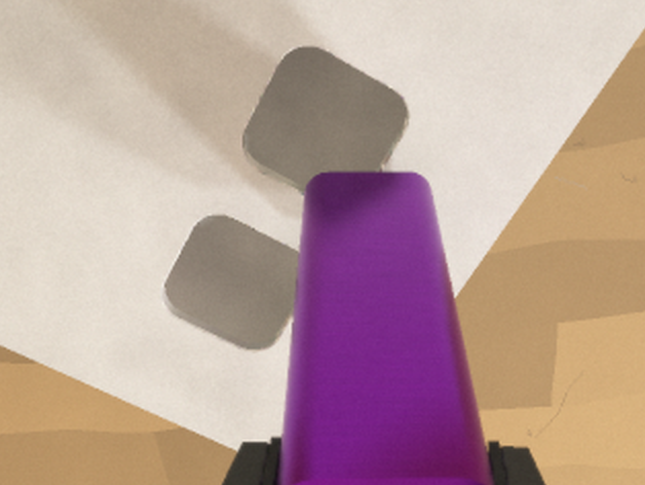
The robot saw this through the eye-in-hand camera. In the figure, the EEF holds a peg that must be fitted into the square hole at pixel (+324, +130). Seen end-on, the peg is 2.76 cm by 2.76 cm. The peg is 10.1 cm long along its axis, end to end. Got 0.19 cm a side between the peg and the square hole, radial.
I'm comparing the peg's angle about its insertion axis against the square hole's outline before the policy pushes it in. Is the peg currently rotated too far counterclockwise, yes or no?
Yes.

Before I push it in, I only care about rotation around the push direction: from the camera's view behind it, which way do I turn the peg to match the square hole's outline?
Clockwise

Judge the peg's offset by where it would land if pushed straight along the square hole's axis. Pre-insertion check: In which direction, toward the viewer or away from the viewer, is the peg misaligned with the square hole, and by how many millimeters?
Away from the viewer, 16.5 mm

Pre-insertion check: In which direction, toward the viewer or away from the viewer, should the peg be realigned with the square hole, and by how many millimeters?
Toward the viewer, 16.5 mm

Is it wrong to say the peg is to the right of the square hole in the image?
No

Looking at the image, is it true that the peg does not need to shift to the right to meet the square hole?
Yes
